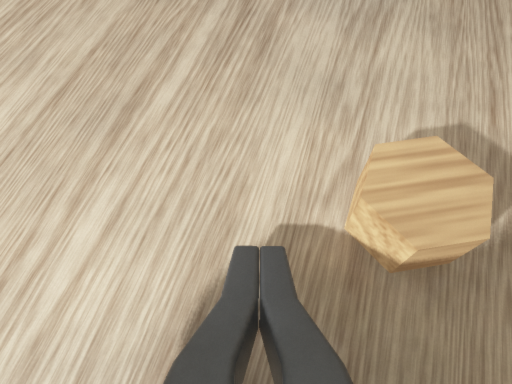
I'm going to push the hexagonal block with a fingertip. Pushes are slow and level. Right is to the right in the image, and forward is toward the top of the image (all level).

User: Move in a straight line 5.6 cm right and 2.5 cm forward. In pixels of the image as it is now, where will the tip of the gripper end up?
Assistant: [408, 197]

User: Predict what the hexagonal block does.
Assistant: It slides, and turns clockwise by about 20° (seen from above).
